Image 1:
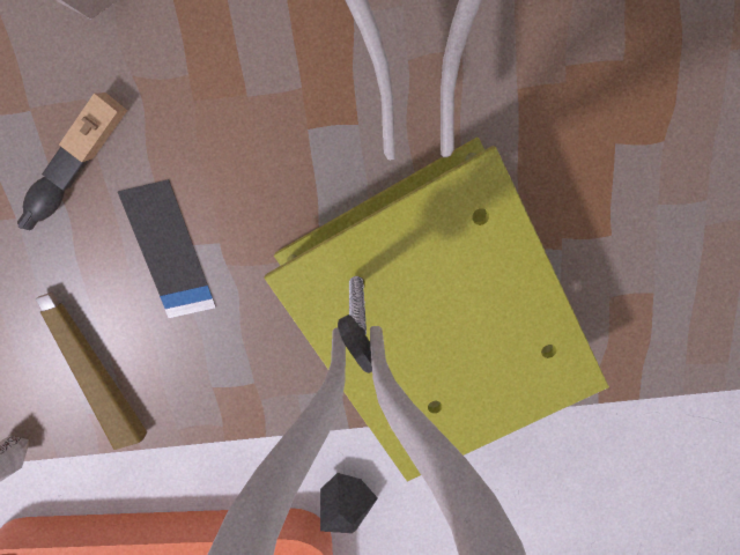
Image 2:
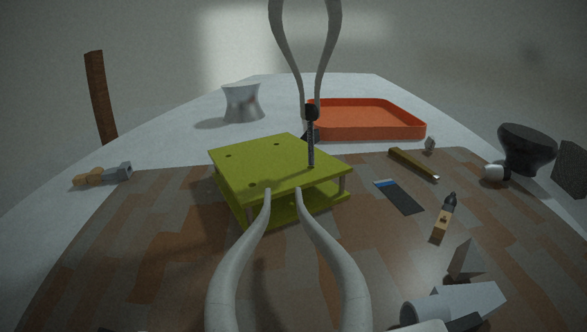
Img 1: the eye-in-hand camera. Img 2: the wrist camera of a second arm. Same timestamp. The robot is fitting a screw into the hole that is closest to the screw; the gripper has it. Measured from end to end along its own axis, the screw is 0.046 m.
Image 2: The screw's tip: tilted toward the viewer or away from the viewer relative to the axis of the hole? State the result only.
Toward
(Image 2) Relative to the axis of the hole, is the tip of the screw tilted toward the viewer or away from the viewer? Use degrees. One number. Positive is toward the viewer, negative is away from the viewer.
+3
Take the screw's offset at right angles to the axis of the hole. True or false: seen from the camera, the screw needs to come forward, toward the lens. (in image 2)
False
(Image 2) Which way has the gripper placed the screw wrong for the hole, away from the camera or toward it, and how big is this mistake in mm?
Toward the camera, 1.8 mm.
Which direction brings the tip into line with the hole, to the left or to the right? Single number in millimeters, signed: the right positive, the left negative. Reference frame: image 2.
-0.5
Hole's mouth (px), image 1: (357, 284)
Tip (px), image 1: (356, 282)
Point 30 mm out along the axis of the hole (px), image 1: (358, 322)
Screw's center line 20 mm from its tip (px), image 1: (357, 309)
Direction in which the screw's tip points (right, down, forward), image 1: [-0.04, -0.41, 0.91]
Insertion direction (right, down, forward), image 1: [-0.03, -0.36, 0.93]
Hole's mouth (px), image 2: (310, 167)
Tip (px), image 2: (311, 164)
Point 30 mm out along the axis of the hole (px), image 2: (310, 129)
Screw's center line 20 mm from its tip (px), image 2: (310, 139)
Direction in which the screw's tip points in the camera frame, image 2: [0.06, 0.92, 0.39]
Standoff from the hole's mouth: 2.9 mm
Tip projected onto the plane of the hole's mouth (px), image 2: (311, 168)
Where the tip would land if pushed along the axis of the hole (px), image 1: (356, 279)
